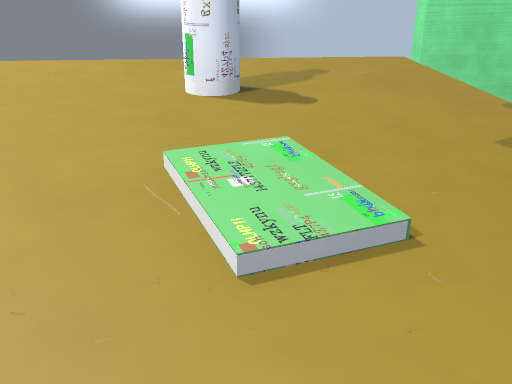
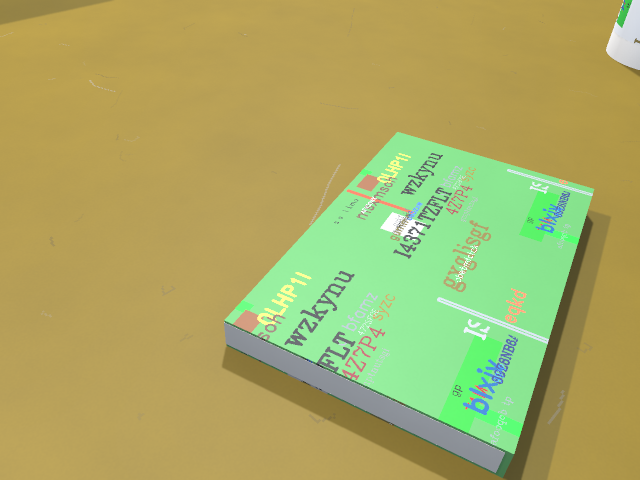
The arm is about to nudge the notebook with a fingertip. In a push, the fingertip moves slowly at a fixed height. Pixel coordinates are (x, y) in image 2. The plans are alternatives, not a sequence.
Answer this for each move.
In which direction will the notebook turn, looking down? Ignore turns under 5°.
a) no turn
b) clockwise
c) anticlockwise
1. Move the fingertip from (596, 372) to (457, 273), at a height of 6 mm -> a
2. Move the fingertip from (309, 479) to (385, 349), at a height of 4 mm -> a
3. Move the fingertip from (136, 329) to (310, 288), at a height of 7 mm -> c
